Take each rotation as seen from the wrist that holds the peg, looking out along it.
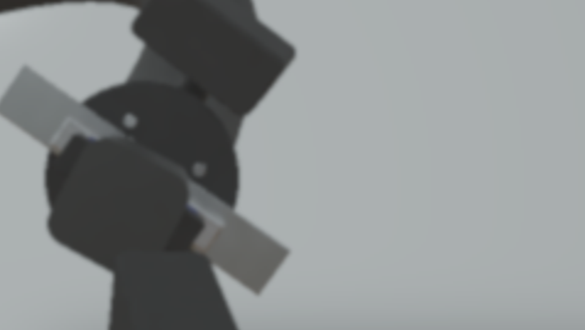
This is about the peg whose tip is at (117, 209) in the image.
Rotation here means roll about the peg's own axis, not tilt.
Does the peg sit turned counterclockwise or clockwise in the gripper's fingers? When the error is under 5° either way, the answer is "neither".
clockwise
